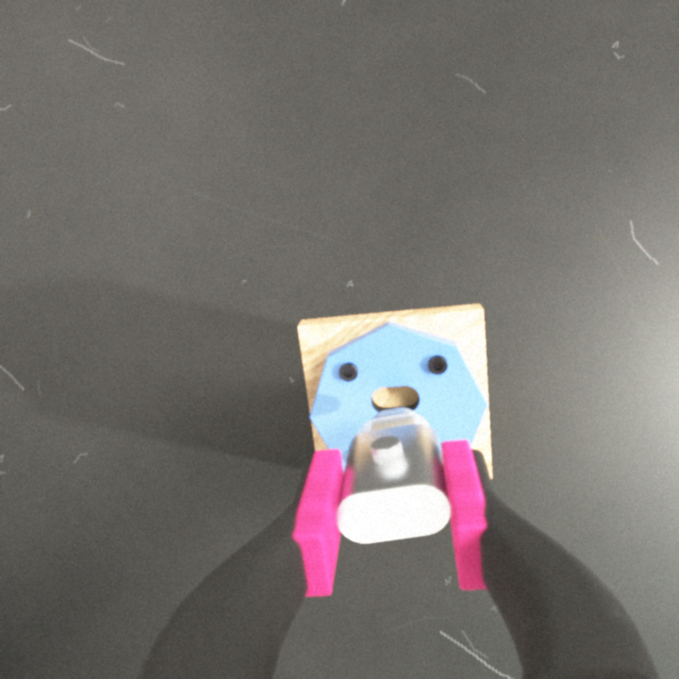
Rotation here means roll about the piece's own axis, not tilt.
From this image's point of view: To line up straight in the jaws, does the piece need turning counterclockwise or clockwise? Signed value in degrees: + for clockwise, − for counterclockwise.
6
